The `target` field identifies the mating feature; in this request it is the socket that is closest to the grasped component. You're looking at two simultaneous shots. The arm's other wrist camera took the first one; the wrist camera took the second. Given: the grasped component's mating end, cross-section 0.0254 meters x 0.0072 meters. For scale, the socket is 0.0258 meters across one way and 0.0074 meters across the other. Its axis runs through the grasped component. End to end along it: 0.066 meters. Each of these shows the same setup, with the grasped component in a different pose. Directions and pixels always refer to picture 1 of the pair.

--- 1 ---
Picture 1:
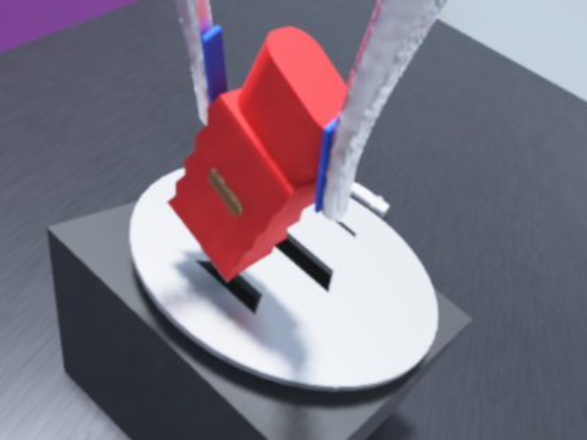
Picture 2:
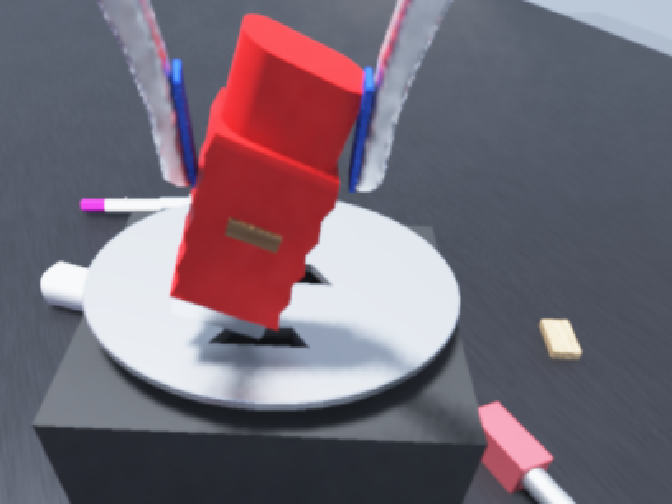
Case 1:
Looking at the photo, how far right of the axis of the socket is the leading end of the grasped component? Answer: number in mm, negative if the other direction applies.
-10.3

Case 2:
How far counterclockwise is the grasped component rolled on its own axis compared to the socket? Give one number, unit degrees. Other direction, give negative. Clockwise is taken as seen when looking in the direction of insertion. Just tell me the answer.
3

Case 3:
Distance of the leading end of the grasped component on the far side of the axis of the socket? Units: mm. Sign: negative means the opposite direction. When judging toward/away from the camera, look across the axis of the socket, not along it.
5.5

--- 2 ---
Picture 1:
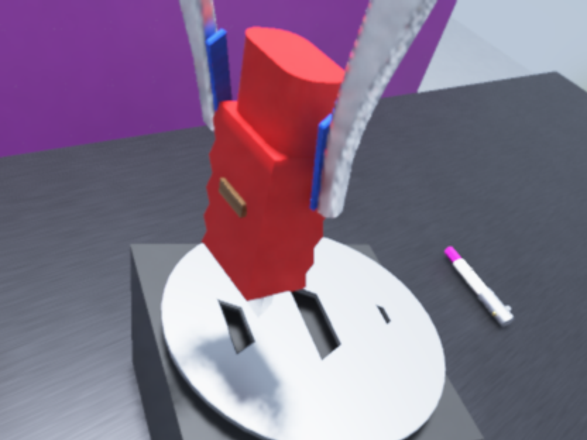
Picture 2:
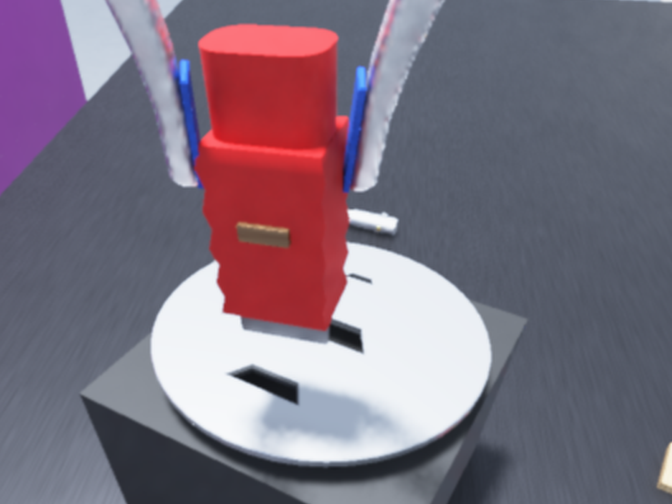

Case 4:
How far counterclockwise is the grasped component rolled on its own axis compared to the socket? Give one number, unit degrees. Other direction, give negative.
12

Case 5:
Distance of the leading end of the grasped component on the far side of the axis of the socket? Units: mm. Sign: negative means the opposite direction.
-11.4
